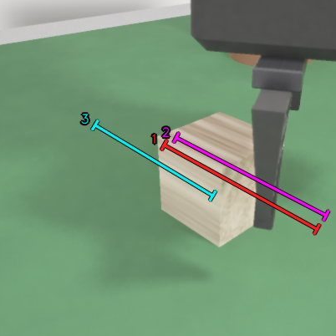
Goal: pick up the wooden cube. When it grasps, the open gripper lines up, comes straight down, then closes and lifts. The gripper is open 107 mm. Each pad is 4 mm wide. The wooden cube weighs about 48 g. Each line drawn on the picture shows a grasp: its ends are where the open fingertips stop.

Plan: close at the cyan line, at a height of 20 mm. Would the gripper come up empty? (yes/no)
yes
